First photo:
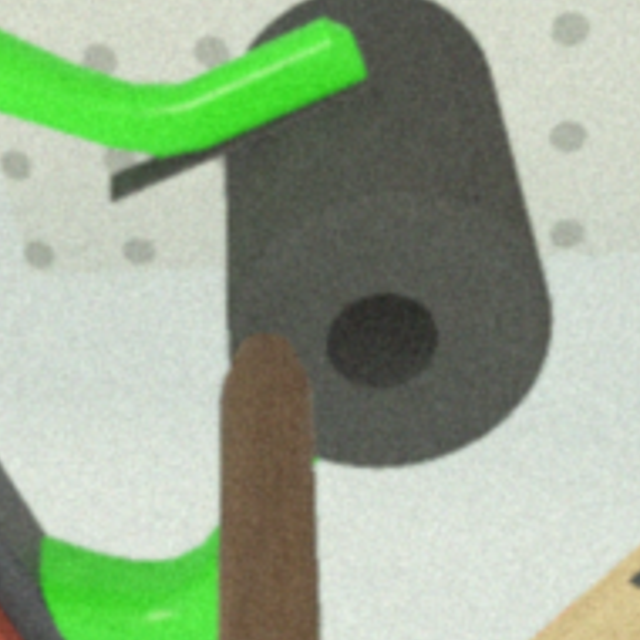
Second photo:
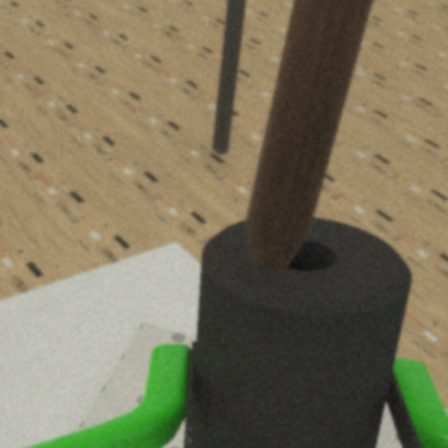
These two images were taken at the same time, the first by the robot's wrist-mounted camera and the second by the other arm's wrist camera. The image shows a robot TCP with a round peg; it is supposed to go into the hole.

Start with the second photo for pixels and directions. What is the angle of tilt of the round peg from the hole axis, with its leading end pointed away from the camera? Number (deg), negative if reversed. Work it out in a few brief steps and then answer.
If it were straight, the round peg would be seen about 64° from end-on
It's seen about 61° from end-on
Its back end leans 64 - 61 = 3° nearer to the camera, so its leading end points further from the camera
Final answer: 3
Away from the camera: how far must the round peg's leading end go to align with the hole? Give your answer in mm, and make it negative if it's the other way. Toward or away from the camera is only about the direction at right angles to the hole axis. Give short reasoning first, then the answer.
The second photo: leading end at (269, 258), hole at (300, 254)
The first photo: leading end at (265, 355), hole at (382, 341)
Let g be the gap along the axis, d the offset away from the second photo's camera, and s the offset to the right in the second photo
s ≈ -4.5 mm
In the second photo it looks -1.1 mm out along the axis: 0.9 g + 0.43 d + 0.01 s = -1.1
In the first photo it looks -11.4 mm across the axis (right is positive): 0.99 d + 0.11 s = -11.4
Solving: g = 4.1 mm, d = -11.0 mm
Final answer: 11.0
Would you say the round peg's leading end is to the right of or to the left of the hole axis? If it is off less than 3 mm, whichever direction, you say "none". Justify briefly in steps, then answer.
Leading end at (269, 258), hole at (300, 254)
Gap along the axis ≈ 4.0 mm
Pushed straight in, it lands at (266, 283)
Its miss has a component of 30.1 px to the left
Scale that way ≈ 6.7 px/mm
Offset = 30.1 / 6.7 = 4.5 mm
Final answer: Left
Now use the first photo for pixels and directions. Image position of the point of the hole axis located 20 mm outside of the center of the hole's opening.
(397, 463)
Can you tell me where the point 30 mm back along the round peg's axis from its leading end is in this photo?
(268, 583)
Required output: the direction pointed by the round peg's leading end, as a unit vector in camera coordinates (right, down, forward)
[0.03, -0.78, 0.62]
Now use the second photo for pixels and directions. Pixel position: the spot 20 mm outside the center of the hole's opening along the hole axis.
(317, 128)
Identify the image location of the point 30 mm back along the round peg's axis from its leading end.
(322, 44)
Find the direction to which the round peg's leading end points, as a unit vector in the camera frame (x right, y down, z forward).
[-0.17, 0.83, 0.53]
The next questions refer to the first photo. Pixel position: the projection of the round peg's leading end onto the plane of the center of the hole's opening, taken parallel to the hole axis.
(264, 332)
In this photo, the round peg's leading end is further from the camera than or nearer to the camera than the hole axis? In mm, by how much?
Nearer, 2.6 mm
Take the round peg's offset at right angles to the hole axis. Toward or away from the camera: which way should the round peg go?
Away from the camera
